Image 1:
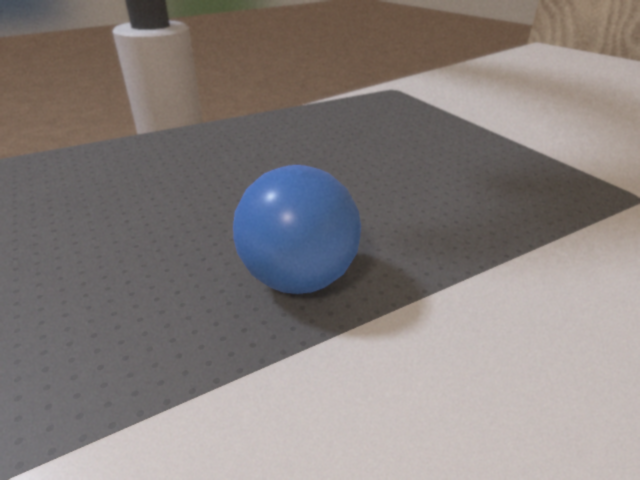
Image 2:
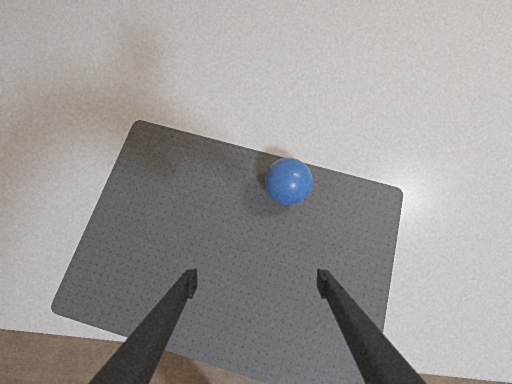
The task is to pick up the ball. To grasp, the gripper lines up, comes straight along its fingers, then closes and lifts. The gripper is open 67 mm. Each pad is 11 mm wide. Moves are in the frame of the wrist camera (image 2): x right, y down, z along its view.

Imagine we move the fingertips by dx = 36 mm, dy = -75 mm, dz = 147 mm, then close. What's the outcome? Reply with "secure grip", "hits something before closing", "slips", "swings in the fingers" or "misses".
secure grip

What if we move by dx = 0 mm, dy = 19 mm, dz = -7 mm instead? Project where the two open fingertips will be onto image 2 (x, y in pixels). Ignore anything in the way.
[194, 316] and [319, 316]

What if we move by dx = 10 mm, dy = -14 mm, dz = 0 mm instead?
[215, 252] and [334, 252]

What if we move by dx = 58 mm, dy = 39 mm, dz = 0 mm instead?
[301, 346] and [420, 346]

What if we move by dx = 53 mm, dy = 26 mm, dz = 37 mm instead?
[285, 298] and [382, 298]
